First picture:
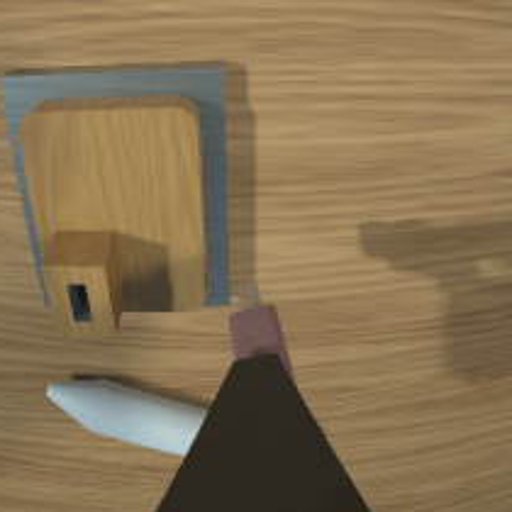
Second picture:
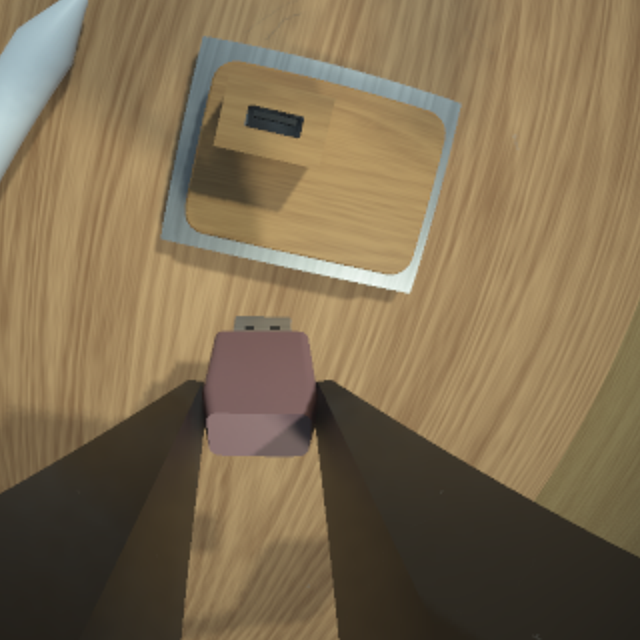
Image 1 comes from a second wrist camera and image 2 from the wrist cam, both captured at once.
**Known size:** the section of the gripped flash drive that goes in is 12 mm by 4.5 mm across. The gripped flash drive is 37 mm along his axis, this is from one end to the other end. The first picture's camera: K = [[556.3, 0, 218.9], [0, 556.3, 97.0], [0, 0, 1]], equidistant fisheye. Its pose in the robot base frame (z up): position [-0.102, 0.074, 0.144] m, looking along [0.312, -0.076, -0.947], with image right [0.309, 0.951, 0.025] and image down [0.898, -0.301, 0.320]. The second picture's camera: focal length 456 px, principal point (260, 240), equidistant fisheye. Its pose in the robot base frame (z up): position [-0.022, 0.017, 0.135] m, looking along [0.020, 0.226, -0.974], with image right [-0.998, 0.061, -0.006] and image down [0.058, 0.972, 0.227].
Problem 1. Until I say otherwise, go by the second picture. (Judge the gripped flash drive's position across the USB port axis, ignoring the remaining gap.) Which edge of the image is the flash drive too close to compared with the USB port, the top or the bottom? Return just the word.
bottom
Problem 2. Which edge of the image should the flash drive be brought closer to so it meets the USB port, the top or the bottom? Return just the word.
top
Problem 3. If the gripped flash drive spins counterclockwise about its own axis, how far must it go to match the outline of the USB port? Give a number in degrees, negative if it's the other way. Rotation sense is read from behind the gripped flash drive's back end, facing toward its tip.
-13
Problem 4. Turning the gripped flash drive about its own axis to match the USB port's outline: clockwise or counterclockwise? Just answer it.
Clockwise
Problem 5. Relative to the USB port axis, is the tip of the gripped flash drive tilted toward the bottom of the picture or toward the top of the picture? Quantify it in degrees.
3° up
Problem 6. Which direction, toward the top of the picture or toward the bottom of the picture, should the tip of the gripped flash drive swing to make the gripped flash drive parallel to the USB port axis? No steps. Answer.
Down
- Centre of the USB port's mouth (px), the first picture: (79, 303)
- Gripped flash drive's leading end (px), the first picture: (252, 301)
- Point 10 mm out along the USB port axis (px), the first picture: (72, 329)
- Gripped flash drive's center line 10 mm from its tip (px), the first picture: (257, 330)
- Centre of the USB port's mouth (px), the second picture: (274, 121)
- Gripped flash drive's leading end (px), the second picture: (262, 325)
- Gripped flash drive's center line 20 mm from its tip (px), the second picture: (261, 374)
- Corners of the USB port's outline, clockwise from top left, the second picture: (248, 104), (304, 116), (299, 139), (243, 126)
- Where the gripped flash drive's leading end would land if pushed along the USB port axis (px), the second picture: (262, 310)
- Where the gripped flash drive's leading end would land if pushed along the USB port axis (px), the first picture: (249, 278)
